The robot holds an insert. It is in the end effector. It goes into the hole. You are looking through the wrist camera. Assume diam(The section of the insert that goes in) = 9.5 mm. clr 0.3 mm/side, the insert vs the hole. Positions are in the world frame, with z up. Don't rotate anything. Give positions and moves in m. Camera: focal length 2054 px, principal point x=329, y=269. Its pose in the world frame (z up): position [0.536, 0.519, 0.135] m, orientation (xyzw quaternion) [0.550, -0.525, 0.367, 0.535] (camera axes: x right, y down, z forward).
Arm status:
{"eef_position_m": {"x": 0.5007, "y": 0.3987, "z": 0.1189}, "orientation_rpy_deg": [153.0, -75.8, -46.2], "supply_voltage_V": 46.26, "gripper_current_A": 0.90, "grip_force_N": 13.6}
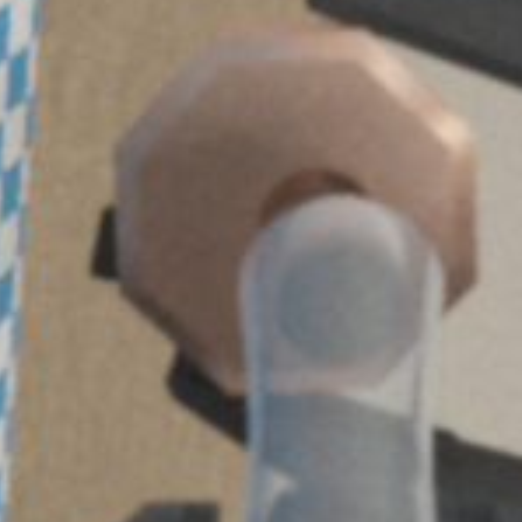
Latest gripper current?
0.90 A
